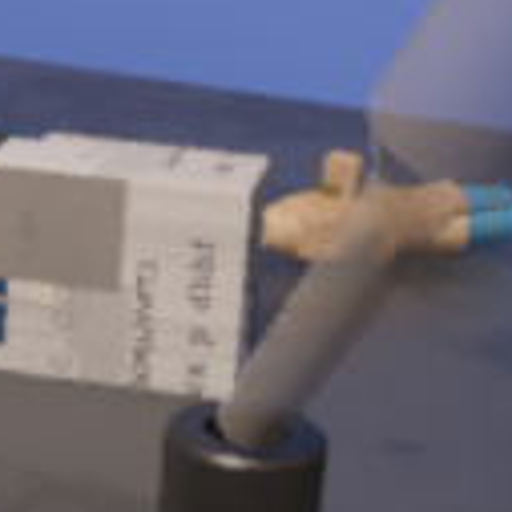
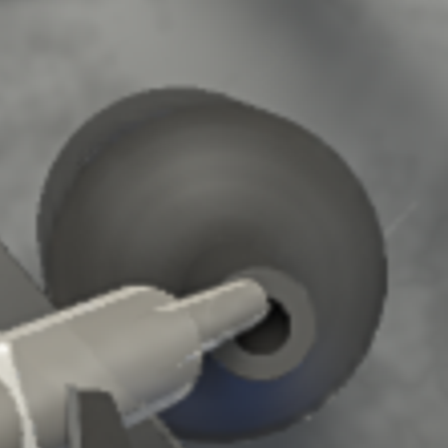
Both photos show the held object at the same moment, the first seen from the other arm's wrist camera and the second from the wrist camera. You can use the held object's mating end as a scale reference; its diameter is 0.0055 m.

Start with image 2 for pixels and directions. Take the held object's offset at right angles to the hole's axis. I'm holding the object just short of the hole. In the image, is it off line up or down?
up
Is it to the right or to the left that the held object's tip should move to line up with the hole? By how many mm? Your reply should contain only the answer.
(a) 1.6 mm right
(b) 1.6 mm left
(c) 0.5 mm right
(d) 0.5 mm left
a
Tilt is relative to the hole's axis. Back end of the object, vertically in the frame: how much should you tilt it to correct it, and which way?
2°, up
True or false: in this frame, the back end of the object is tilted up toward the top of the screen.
False
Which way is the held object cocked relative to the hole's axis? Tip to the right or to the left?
Right
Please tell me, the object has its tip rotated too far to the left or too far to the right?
Too far to the right.
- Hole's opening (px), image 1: [246, 429]
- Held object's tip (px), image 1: [246, 428]
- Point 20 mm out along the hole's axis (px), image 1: [272, 143]
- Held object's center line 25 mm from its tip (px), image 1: [450, 139]
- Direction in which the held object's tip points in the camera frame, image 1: [-0.44, 0.74, 0.52]
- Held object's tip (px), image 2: [246, 302]
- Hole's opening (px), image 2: [261, 325]
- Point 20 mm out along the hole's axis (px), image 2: [292, 362]
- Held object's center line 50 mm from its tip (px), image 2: [4, 409]
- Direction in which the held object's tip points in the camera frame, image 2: [0.48, -0.04, 0.88]
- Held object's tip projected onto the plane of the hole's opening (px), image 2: [244, 300]
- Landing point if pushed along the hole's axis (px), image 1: [244, 445]
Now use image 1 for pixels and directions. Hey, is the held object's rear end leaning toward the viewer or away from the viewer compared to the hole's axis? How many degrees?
Toward, 15 deg
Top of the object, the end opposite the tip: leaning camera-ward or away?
Camera-ward
